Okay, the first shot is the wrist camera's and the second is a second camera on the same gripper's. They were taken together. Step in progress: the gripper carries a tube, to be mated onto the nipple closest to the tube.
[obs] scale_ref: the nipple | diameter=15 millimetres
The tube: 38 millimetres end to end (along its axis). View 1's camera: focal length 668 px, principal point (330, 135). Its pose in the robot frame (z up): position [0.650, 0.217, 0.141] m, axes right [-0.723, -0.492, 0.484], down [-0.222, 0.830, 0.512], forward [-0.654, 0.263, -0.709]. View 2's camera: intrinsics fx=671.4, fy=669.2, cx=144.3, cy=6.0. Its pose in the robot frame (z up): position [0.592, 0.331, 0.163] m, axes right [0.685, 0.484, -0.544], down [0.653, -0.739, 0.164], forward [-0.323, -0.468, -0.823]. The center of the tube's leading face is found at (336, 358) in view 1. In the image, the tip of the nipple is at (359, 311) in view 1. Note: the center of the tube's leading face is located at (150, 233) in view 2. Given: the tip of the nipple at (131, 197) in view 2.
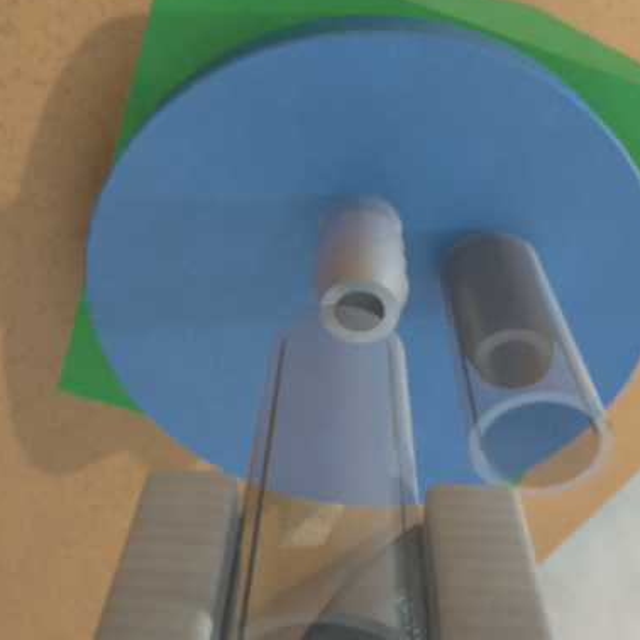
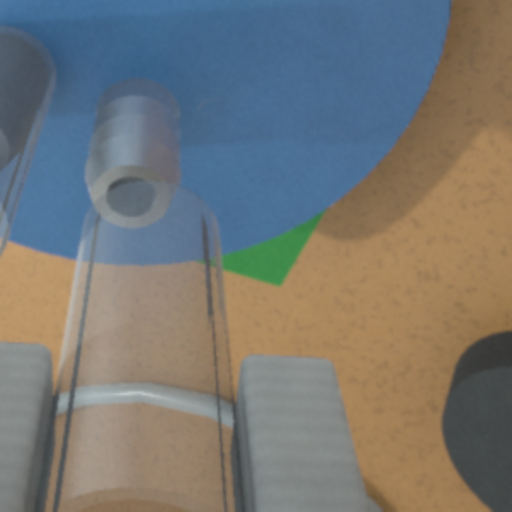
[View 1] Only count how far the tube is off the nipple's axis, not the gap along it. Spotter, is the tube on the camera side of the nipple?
No
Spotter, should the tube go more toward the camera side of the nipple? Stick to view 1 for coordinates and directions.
Yes
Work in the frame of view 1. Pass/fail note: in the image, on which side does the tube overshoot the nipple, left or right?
Left
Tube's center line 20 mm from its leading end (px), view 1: (331, 489)
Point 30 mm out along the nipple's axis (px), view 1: (360, 495)
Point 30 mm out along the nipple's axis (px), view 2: (115, 382)
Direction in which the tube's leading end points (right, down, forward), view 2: [0.04, -0.40, 0.91]
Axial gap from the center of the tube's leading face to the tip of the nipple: 9 mm
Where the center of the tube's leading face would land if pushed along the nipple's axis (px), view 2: (152, 192)
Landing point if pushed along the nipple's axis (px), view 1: (338, 317)
